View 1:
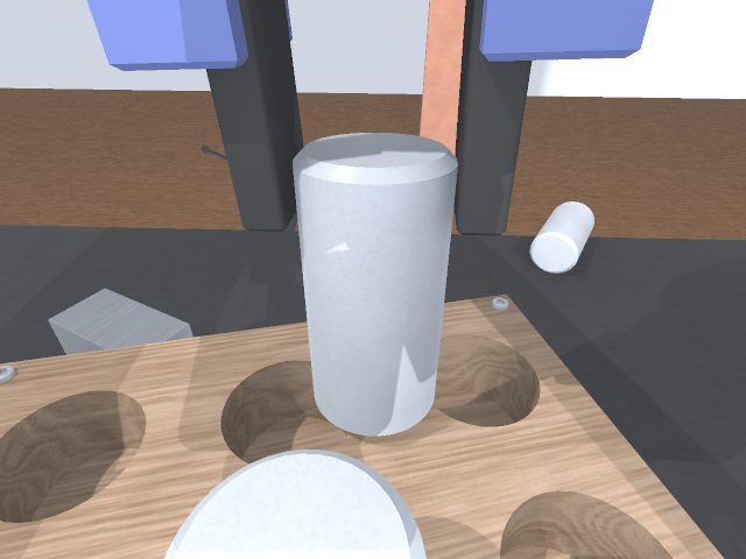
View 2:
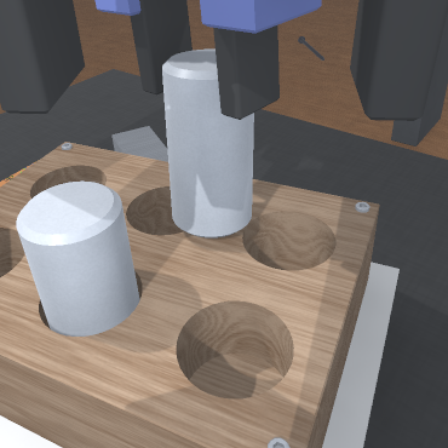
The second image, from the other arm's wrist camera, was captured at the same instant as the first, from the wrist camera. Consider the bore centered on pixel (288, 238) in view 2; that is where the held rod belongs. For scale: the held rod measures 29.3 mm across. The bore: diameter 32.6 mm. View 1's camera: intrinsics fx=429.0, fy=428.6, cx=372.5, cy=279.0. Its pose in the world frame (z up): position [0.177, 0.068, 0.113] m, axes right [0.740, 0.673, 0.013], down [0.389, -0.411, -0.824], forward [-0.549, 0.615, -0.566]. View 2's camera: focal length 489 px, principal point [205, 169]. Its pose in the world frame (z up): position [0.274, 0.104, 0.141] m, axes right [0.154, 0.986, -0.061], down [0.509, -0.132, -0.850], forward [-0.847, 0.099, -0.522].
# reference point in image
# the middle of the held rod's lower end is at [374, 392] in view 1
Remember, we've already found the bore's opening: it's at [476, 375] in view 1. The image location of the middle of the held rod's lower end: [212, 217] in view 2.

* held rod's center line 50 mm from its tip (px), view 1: [375, 198]
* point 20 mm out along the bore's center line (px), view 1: [488, 317]
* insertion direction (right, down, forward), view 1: [-0.01, 0.82, 0.57]
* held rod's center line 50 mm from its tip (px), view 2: [209, 88]
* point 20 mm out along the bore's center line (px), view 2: [290, 191]
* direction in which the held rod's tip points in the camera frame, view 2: [0.03, 0.88, 0.47]
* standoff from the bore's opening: 3 mm
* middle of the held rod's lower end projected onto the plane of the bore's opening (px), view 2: [212, 223]
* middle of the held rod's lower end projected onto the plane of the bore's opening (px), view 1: [374, 400]

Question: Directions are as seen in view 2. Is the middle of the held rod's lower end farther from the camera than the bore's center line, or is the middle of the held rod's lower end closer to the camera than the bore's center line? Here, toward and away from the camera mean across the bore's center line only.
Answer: farther

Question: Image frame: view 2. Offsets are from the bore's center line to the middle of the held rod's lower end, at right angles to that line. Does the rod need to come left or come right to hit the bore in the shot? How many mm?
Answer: Right, 27 mm

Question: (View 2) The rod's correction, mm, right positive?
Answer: 27 mm

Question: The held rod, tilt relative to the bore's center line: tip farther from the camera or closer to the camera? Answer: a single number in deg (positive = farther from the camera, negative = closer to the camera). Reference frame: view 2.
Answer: -4

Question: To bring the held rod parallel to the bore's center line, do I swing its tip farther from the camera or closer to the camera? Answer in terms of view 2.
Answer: farther

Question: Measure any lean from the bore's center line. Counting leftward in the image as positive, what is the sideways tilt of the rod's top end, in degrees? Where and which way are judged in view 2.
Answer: -2°

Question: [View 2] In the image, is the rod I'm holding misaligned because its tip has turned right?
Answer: No

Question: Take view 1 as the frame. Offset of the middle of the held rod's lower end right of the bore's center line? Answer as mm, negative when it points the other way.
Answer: -25

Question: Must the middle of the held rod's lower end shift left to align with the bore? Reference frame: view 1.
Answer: no

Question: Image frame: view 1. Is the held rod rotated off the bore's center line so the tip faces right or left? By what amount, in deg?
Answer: right, 1°

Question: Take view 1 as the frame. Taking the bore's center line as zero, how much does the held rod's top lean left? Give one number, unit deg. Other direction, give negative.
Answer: 1
